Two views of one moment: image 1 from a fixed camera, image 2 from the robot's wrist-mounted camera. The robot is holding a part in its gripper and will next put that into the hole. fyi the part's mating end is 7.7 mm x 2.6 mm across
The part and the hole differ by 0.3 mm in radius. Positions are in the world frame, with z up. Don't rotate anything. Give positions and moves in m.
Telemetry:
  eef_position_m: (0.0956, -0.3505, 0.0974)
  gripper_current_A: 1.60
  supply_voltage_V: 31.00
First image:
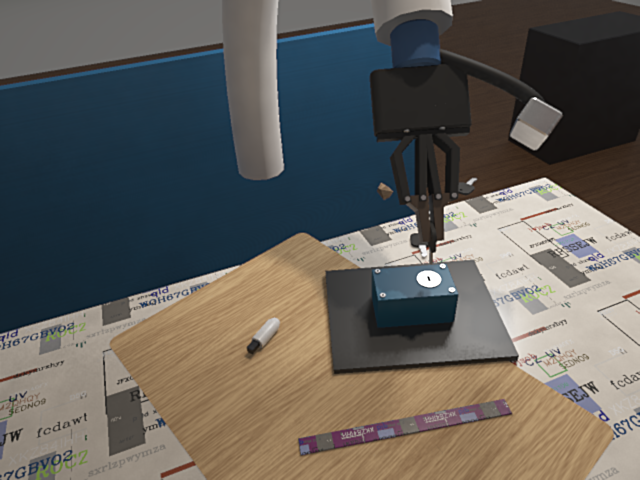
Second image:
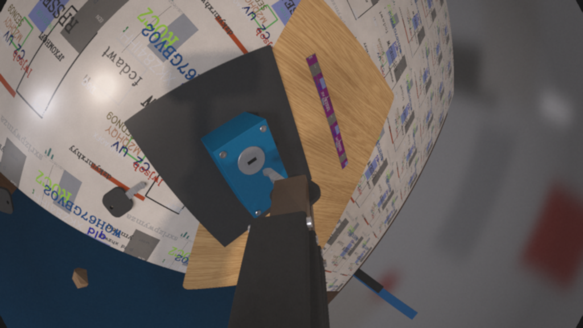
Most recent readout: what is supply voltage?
31.00 V
